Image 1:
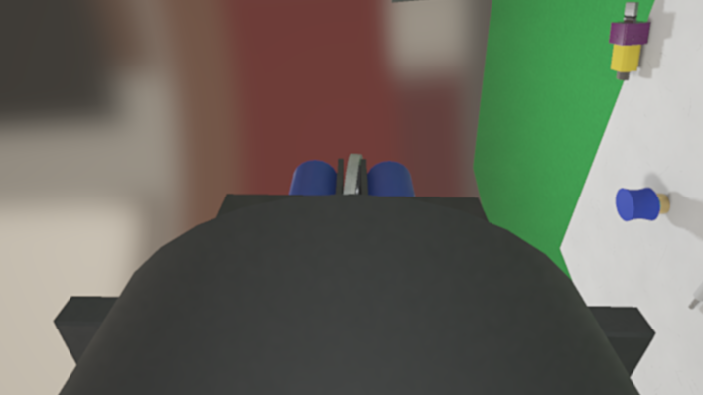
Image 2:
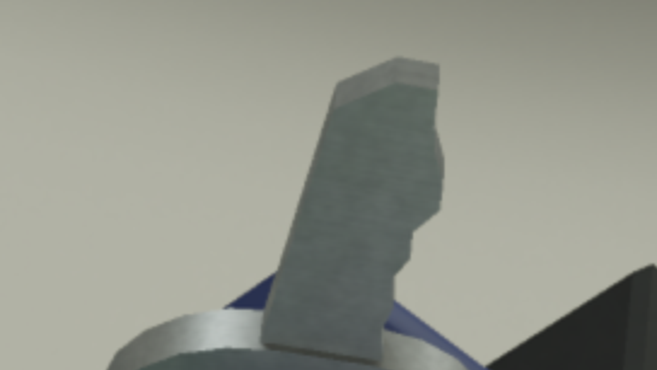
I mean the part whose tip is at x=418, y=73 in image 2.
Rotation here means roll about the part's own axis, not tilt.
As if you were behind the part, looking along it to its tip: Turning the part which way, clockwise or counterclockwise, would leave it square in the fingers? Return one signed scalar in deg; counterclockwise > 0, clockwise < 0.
+6
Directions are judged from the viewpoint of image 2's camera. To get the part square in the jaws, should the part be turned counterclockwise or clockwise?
Clockwise
